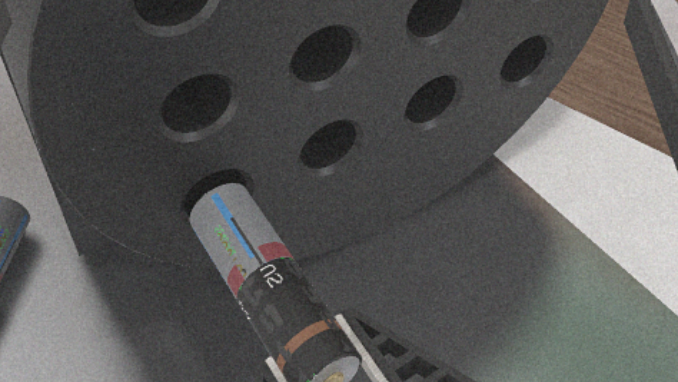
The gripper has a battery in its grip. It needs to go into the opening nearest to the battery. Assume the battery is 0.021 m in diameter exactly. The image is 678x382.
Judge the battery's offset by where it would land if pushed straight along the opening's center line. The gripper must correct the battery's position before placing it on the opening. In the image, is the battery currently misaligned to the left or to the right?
To the left

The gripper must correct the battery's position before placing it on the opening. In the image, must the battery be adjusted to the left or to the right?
To the right

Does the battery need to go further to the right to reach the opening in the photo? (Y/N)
Y

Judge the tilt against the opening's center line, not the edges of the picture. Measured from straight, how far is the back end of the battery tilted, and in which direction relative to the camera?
3°, away from the camera

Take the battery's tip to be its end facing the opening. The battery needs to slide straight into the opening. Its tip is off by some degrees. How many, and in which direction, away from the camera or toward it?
3 degrees, toward the camera.

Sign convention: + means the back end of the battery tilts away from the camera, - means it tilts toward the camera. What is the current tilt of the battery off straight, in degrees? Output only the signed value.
+3

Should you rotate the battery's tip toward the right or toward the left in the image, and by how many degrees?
Toward the right, 3°

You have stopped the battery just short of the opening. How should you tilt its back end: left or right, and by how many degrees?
Left, 3°

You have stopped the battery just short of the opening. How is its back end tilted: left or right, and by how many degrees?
Right, 3°
